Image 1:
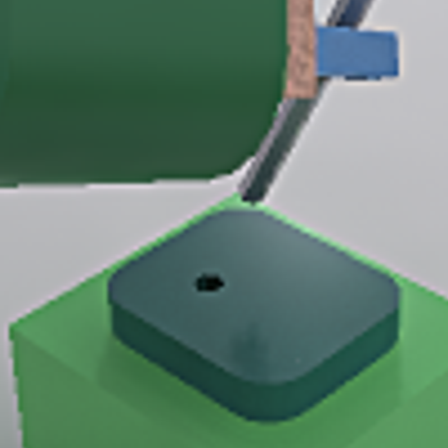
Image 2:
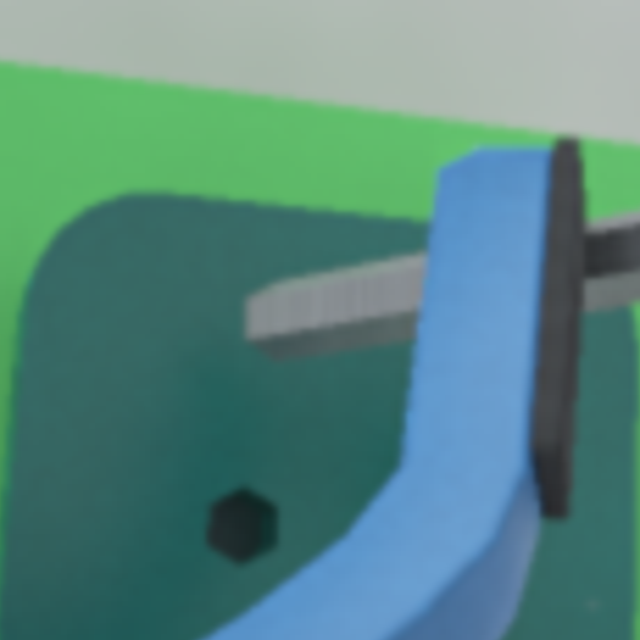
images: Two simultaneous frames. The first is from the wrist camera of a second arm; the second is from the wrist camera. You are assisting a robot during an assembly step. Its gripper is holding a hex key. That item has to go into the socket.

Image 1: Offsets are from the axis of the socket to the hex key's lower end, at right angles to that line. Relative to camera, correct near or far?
Near
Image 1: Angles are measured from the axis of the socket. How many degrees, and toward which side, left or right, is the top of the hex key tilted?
19 degrees, right
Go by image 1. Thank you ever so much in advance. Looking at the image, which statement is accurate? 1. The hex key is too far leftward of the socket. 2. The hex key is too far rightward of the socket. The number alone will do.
2
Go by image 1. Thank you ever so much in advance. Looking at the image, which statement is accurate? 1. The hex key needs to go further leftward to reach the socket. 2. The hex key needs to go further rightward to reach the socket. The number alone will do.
1
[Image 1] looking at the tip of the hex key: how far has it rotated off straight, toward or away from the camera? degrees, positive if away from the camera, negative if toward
+20°
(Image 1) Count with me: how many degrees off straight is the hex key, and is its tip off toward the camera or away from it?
20 degrees, away from the camera.
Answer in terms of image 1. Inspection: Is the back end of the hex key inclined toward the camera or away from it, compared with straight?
The back end is inclined 20° toward the camera.
